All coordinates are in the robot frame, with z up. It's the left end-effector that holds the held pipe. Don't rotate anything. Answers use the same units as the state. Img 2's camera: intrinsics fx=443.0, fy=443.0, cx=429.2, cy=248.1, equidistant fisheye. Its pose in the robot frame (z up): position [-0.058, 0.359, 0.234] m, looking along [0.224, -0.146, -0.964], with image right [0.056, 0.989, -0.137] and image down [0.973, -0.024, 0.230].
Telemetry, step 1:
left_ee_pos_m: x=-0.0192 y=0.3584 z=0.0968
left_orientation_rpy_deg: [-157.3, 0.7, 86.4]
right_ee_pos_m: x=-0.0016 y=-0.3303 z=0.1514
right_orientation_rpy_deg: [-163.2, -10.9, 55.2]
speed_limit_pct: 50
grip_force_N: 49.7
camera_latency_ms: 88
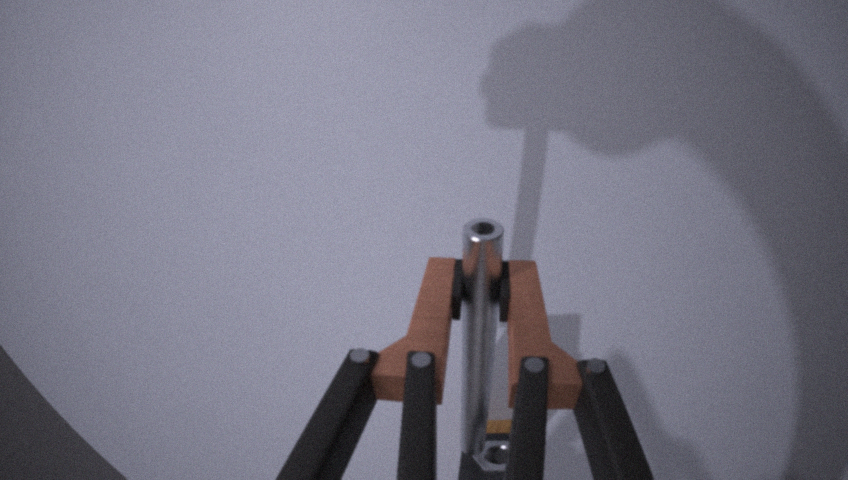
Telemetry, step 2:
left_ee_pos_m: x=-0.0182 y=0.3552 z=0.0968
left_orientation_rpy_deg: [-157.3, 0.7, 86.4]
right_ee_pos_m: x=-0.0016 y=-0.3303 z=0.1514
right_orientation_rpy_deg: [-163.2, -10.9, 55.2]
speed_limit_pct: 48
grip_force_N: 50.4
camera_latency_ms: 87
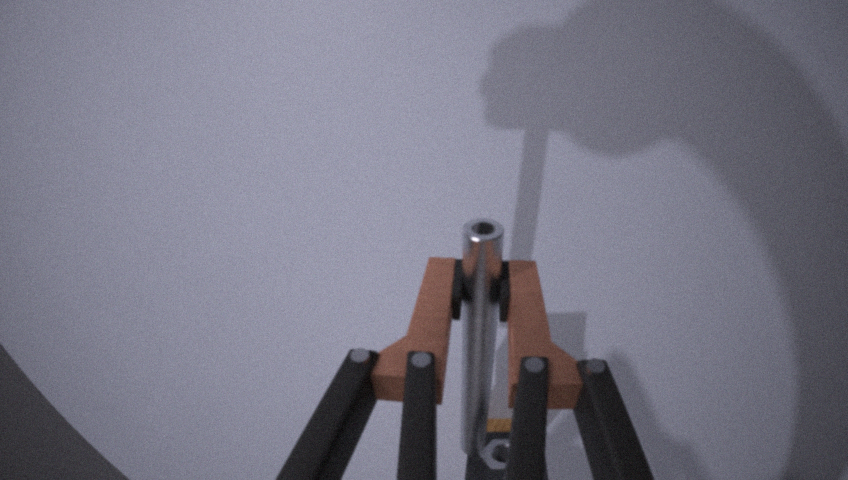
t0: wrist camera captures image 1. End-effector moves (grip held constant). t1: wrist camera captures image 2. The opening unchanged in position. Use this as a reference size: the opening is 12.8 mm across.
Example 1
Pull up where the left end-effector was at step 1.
x=-0.0192 y=0.3584 z=0.0968
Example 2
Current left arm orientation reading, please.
[-157.3, 0.7, 86.4]
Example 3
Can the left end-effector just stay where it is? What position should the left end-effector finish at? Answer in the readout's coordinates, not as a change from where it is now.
x=-0.0182 y=0.3552 z=0.0968
